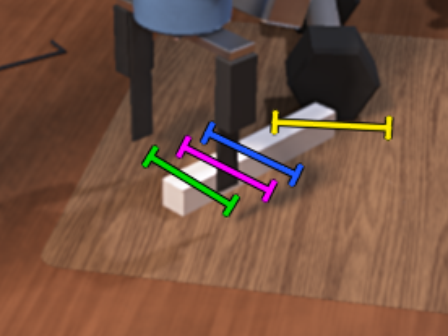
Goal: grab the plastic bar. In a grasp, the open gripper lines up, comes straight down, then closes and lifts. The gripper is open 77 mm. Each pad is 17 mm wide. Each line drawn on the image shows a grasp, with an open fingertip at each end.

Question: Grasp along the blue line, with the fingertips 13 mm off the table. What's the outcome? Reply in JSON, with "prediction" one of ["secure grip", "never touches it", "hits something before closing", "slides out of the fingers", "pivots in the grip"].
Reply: {"prediction": "secure grip"}
